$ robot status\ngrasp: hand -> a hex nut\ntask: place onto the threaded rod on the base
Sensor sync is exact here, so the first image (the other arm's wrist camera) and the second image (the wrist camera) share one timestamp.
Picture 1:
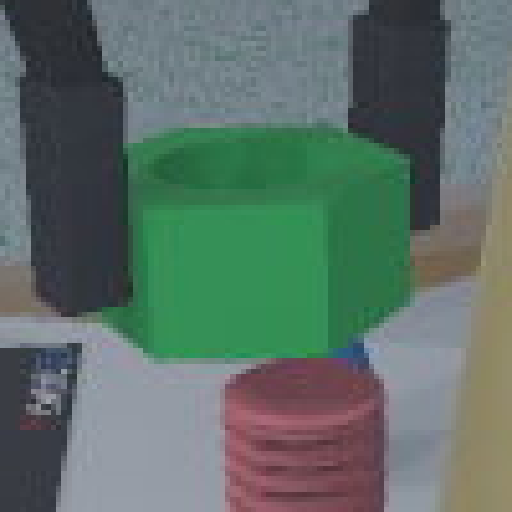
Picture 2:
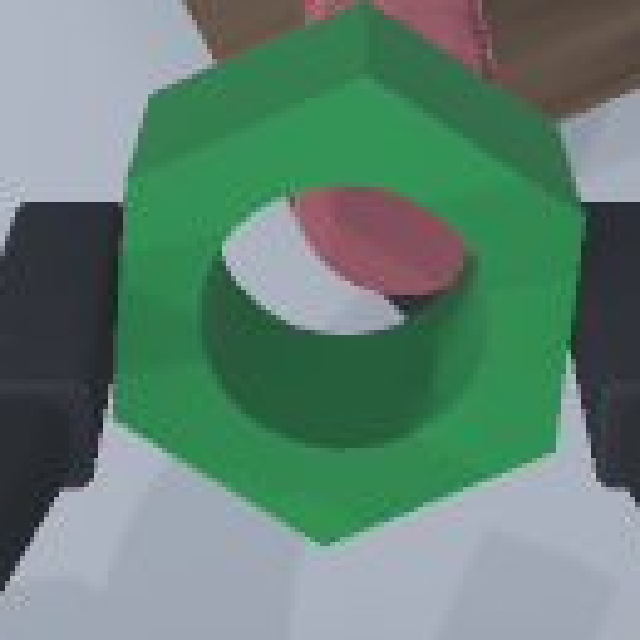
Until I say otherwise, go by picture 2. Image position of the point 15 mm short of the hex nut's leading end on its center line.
x=344, y=306
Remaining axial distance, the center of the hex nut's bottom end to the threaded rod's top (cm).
1.00 cm
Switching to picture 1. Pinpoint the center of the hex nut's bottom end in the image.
x=248, y=309
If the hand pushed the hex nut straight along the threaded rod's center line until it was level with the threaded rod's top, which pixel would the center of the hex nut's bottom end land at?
x=252, y=389
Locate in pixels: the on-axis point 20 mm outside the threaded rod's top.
x=297, y=221
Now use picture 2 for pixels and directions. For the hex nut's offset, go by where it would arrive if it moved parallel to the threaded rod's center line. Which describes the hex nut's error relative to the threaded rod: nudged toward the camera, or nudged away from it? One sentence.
It's nudged toward the camera.
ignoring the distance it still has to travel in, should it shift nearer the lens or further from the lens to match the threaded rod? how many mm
further from the lens, 3.1 mm
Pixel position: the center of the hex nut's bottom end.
x=344, y=216
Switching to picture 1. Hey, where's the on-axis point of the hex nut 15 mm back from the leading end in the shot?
x=242, y=181
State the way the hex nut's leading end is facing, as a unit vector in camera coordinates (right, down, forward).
[0.05, 0.89, 0.45]
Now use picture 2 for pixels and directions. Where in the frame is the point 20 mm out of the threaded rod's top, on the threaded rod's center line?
x=414, y=308
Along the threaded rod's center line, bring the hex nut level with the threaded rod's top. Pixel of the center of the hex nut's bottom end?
x=344, y=165
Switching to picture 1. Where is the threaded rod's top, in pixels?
x=302, y=386
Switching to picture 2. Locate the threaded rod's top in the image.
x=406, y=196
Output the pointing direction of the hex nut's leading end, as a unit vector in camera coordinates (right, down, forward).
[0.00, -0.27, 0.96]
